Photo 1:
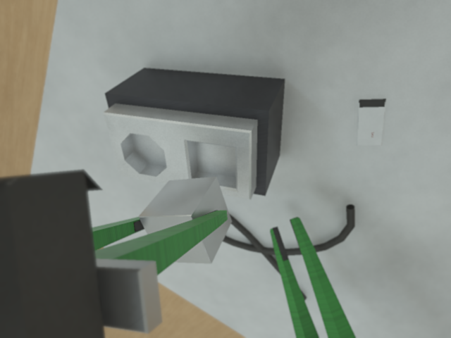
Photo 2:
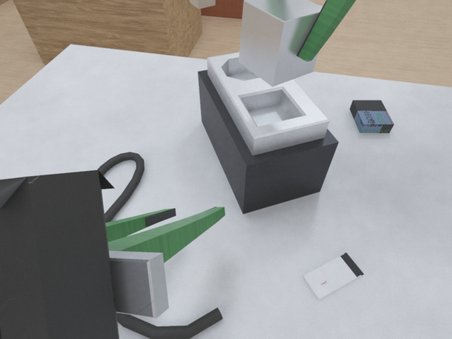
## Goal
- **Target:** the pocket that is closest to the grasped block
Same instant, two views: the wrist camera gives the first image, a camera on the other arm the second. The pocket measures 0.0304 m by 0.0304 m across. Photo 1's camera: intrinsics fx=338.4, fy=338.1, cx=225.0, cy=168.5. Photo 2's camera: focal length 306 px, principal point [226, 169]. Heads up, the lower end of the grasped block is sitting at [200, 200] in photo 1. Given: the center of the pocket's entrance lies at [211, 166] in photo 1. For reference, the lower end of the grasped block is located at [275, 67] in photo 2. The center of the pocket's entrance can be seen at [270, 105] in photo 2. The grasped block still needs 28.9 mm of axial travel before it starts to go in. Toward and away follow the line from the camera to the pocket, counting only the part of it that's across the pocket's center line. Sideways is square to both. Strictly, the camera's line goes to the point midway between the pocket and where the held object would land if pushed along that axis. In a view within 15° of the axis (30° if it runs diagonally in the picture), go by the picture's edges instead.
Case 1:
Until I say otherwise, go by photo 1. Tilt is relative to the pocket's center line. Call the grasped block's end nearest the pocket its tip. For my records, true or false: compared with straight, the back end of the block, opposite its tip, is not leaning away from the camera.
True
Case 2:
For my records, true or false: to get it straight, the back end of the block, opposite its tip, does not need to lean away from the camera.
False
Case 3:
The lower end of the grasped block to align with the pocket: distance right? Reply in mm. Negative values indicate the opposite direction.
-5.0
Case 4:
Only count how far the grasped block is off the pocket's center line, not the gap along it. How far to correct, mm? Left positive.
5.0 mm
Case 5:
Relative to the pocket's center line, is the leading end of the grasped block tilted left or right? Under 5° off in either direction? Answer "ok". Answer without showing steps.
ok
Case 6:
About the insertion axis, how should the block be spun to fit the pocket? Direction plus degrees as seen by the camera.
CW 16°
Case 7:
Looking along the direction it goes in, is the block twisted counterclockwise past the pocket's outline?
Yes.
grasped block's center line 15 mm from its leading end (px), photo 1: [189, 217]
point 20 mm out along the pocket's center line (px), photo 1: [199, 185]
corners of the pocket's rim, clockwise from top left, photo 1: [186, 141], [234, 148], [235, 190], [190, 182]
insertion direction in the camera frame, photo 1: [0.31, -0.56, 0.77]
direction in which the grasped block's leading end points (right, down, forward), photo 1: [0.32, -0.51, 0.80]
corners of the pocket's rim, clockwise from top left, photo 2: [240, 96], [282, 87], [303, 114], [258, 124]
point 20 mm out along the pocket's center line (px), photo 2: [274, 77]
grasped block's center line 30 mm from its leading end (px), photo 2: [285, 10]
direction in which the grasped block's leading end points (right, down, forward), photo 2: [-0.05, 0.68, 0.73]
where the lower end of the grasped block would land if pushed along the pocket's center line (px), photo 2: [269, 109]
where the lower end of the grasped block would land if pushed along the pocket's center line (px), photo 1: [218, 171]
